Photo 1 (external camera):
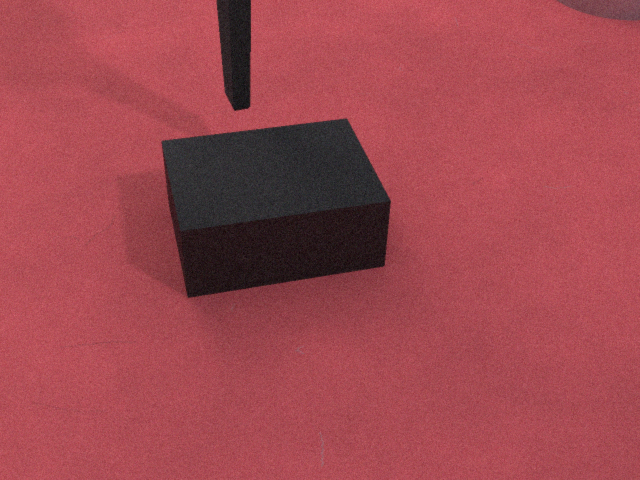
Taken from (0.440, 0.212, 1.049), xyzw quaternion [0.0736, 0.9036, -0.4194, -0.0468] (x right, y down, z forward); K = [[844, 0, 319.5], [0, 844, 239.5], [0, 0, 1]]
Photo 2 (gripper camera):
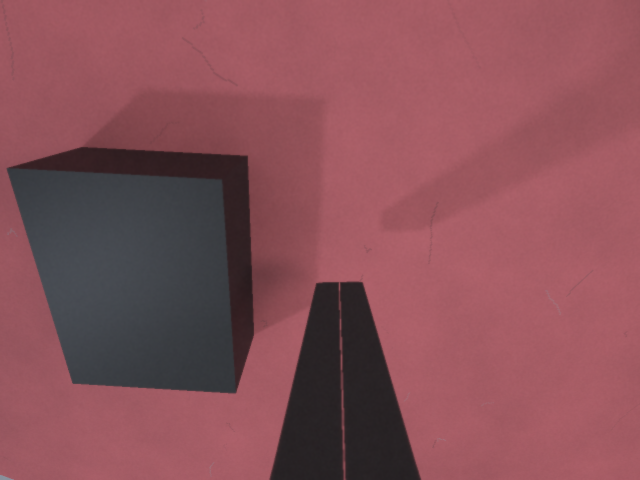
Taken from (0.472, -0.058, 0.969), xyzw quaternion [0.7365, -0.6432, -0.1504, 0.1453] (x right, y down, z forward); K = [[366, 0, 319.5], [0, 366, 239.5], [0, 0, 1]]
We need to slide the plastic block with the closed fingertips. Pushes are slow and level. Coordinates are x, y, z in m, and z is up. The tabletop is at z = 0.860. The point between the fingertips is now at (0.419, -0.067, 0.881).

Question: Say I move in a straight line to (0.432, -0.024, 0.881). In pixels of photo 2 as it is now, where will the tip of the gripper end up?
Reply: (181, 226)

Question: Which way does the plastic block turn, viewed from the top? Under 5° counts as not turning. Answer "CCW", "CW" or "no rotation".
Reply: CCW

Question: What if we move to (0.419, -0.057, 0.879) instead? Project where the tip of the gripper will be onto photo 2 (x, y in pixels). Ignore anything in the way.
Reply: (304, 281)

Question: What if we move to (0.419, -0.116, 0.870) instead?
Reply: (494, 290)

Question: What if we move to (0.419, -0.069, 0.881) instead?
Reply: (344, 290)

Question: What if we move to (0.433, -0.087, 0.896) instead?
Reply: (436, 281)

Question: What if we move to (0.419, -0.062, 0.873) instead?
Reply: (320, 272)
